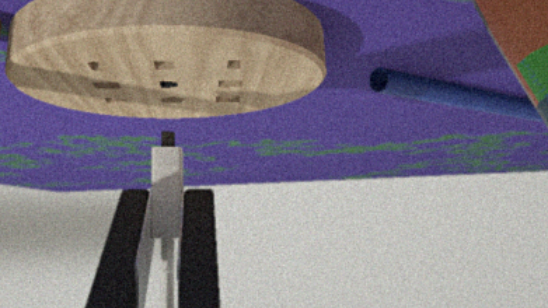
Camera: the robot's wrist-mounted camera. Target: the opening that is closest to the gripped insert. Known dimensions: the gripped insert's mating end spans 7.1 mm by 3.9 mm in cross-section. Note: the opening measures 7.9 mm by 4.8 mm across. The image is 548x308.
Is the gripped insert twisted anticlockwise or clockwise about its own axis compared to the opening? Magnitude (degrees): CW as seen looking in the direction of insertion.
Can't tell exactly from this view: somewhere between 4 degrees clockwise and 24 degrees anticlockwise. I'd look again from closer, or from another side.
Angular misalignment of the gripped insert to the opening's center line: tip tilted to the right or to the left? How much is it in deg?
0 degrees
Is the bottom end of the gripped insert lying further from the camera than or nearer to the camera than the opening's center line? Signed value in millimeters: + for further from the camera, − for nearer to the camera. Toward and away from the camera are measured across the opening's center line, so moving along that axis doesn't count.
0.0
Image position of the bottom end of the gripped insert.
(168, 132)
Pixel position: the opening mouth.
(168, 84)
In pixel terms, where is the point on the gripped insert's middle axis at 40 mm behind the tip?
(167, 278)
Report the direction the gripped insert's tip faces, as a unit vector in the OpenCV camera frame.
[-0.01, -0.94, 0.34]
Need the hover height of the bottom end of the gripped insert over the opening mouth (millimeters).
14.9 mm
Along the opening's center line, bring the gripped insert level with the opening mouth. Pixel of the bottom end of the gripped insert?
(168, 84)
